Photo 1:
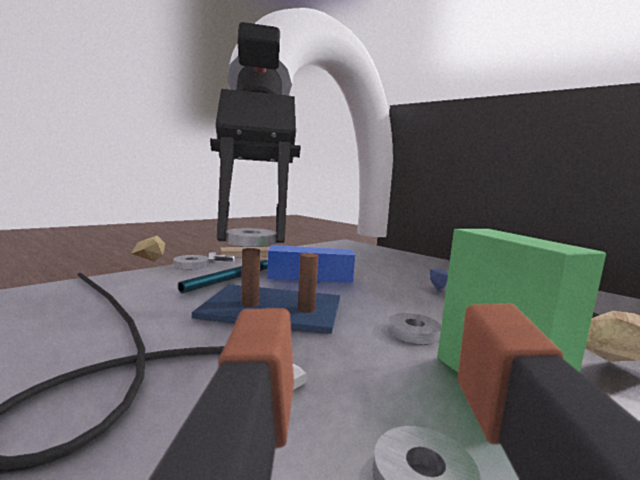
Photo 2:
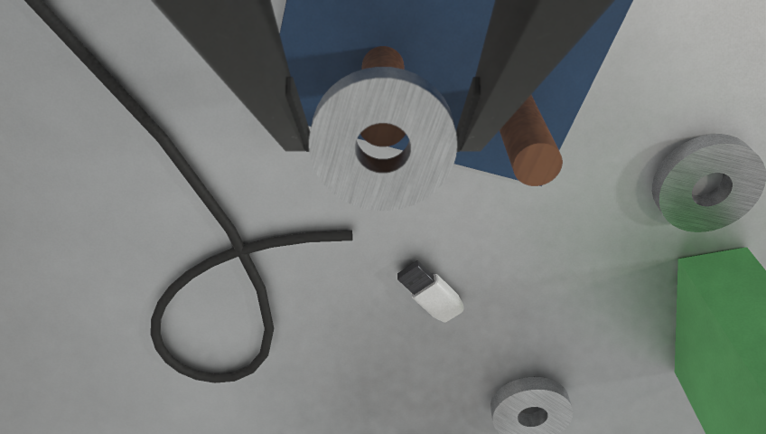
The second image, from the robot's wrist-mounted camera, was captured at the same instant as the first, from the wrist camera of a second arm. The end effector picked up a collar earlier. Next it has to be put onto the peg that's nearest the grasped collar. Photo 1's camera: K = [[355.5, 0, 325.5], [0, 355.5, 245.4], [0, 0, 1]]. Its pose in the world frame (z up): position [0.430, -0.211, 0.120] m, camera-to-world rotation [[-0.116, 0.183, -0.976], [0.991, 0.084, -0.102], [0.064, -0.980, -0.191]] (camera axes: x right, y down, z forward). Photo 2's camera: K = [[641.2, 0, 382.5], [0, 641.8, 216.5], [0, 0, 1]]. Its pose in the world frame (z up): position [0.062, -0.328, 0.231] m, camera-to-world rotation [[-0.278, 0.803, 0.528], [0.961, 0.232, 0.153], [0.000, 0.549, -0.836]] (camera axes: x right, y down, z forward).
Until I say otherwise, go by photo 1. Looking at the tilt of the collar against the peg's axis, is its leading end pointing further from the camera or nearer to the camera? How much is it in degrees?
0°
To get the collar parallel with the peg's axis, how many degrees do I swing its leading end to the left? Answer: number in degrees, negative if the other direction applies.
0
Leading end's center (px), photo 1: (251, 242)
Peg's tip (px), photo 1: (251, 249)
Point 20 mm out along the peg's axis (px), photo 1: (251, 226)
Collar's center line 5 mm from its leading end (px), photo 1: (251, 236)
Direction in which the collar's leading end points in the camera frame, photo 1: [-0.06, 0.98, 0.19]
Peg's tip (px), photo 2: (383, 124)
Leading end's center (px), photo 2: (382, 134)
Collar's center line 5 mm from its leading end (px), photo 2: (382, 142)
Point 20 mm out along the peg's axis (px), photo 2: (383, 155)
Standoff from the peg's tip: 6.7 mm
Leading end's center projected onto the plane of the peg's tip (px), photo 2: (382, 124)
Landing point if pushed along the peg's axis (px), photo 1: (251, 249)
